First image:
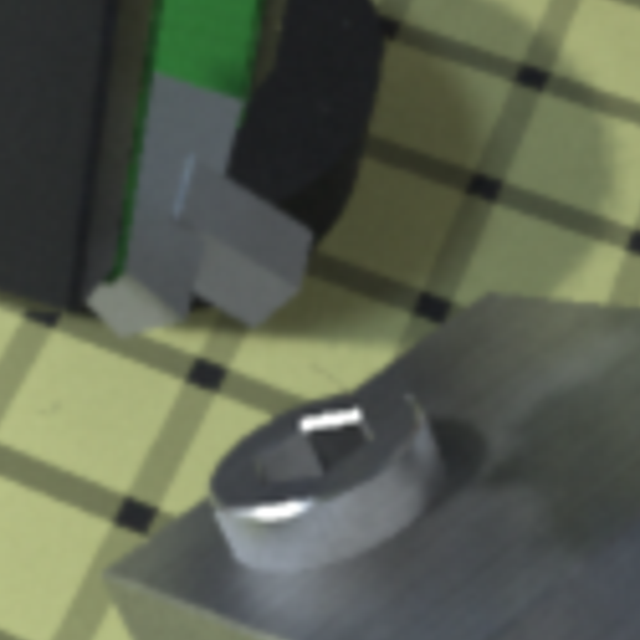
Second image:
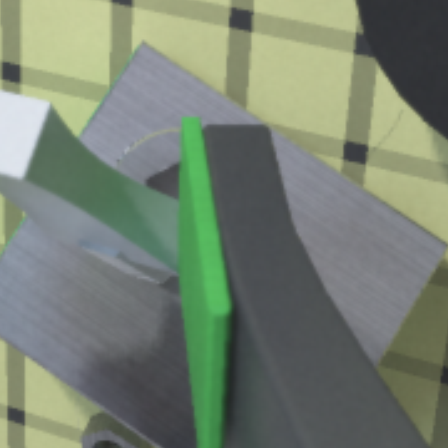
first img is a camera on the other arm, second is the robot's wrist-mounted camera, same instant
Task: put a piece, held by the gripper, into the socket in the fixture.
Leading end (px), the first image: (269, 272)
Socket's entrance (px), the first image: (311, 447)
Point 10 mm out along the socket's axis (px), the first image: (261, 335)
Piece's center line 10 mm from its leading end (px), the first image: (165, 208)
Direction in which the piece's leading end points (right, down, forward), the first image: [0.76, 0.43, 0.49]
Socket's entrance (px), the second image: (179, 201)
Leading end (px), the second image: (156, 245)
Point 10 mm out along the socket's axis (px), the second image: (186, 202)
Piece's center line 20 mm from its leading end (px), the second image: (69, 190)
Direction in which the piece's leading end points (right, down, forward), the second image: [0.48, 0.46, 0.75]
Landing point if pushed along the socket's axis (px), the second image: (149, 239)
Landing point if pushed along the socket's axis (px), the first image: (352, 463)

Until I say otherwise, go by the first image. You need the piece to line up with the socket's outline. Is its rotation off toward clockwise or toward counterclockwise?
It's off toward counterclockwise.

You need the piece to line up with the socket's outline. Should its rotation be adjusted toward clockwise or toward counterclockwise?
It should be adjusted toward clockwise.

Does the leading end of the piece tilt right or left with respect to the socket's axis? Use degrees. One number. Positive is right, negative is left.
29

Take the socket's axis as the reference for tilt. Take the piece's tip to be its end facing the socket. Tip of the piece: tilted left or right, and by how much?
Right by 29°

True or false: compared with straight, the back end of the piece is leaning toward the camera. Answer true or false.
true

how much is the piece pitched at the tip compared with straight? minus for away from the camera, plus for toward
-20°

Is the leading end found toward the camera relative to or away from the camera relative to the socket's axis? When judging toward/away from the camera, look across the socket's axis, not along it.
Toward

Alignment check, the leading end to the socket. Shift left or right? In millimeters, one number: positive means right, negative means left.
-2.4

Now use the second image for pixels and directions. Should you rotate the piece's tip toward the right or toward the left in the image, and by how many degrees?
Toward the left, 29°

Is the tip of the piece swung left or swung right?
It's swung right.

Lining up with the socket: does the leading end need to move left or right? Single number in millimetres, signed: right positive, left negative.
3.8
